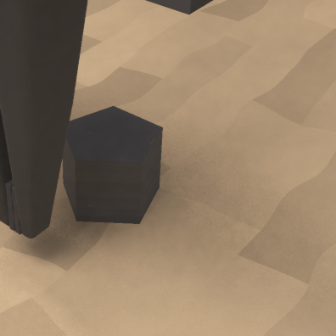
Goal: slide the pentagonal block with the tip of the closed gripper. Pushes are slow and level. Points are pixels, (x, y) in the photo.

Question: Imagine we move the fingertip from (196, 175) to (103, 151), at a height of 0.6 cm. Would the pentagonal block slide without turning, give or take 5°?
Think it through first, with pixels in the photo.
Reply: In the photo, it goes mostly left.
The center of mass is at (110, 166). Projected to the push's height, it's at (110, 184).
The push's line passes above the center of mass.
Pushing left, above the center of mass, turns it counterclockwise.
Answer: No
